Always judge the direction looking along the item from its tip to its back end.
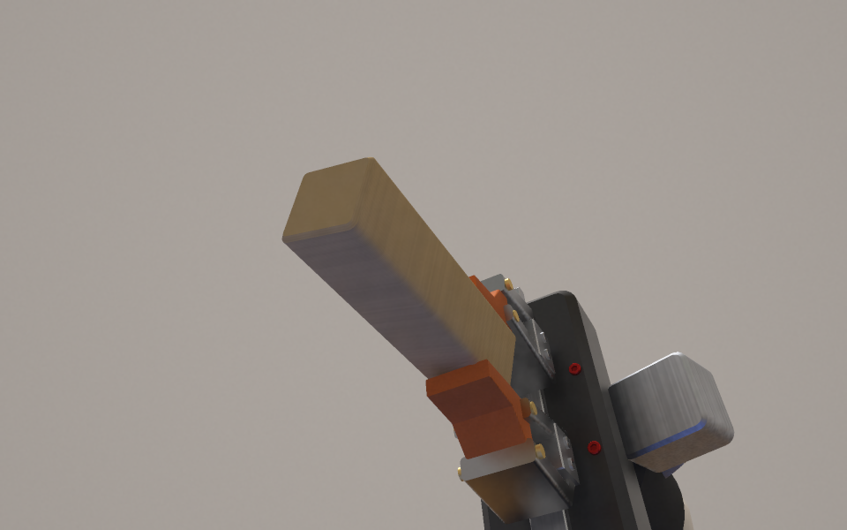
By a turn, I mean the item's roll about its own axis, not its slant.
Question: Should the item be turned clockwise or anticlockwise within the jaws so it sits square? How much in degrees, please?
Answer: Anticlockwise, 16°
